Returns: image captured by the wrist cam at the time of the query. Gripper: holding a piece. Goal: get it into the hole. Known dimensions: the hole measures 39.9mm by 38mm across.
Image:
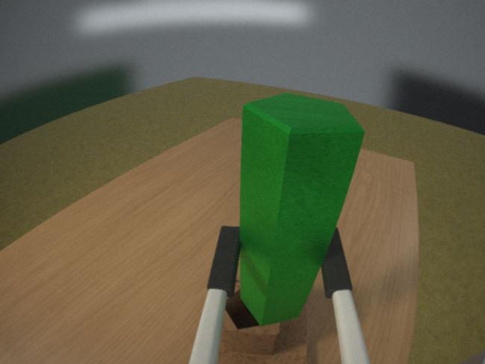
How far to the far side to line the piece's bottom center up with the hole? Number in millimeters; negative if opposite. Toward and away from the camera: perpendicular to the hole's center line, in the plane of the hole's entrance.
7.7
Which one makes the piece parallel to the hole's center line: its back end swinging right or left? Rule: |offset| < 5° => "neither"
neither
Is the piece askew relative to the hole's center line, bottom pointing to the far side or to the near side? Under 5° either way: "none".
none
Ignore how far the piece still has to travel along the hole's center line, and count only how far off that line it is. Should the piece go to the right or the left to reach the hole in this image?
The left
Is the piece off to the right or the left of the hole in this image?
The right
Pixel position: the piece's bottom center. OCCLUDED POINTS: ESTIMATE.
[272, 301]
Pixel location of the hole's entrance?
[249, 306]
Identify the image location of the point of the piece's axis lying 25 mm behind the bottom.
[276, 282]
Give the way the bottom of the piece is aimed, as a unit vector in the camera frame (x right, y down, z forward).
[-0.09, 0.89, 0.45]
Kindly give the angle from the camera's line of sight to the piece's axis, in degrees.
27
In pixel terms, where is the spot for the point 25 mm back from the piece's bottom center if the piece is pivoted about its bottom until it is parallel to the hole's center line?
[274, 281]
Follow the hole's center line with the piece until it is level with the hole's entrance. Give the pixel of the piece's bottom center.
[270, 316]
